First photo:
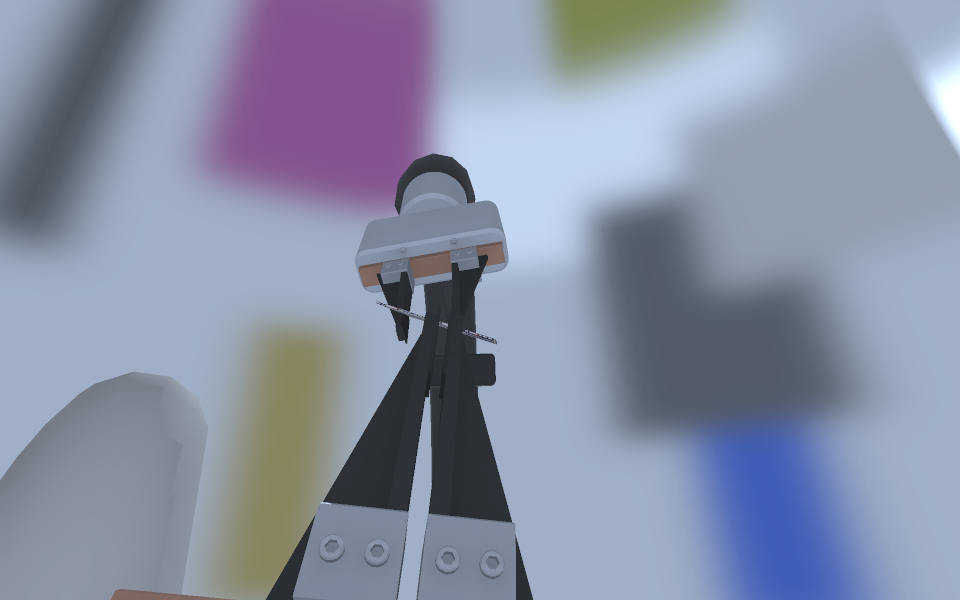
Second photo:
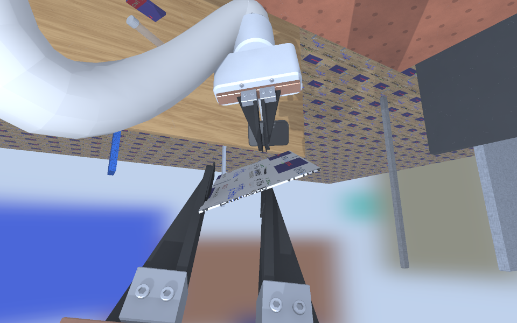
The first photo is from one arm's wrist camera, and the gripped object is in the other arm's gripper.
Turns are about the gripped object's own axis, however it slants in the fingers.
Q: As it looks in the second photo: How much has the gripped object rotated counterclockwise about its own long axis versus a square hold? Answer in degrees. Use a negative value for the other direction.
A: 27.3

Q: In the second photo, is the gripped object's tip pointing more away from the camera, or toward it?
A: Away

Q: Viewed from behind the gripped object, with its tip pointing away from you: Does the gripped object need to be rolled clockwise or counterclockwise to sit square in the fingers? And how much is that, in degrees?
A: 27.3° clockwise

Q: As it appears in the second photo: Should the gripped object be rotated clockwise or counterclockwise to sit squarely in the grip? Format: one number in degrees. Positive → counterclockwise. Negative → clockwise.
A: -27.3
